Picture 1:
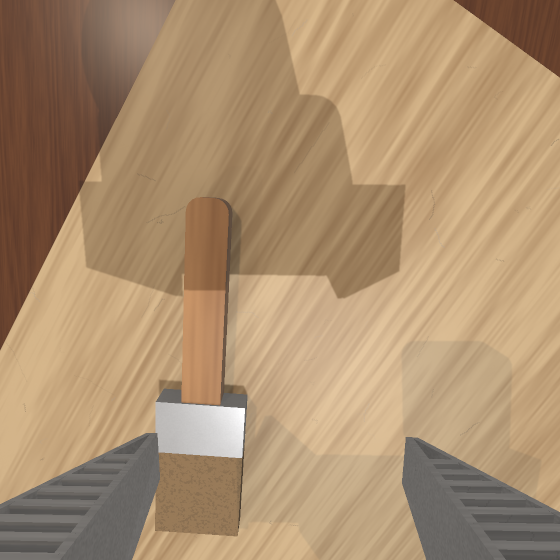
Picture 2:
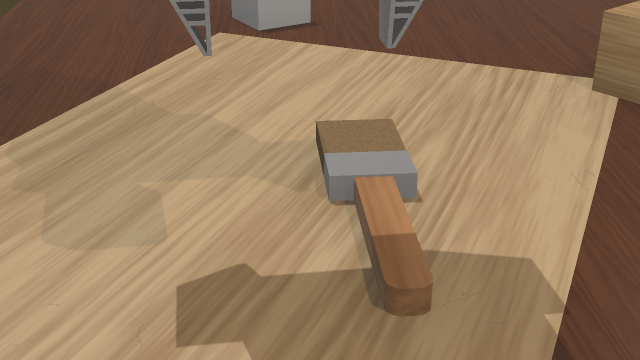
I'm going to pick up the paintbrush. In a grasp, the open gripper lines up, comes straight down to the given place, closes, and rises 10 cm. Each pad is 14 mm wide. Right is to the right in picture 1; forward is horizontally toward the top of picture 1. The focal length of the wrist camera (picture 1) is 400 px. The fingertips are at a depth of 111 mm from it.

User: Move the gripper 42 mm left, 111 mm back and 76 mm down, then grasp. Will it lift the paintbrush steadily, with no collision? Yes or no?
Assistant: No

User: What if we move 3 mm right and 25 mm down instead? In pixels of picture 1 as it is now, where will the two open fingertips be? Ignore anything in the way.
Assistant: (190, 409) and (391, 412)

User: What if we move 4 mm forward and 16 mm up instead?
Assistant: (137, 485) and (424, 489)

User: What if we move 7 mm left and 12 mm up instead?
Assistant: (116, 487) and (390, 491)

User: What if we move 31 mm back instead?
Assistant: (165, 549) and (396, 554)
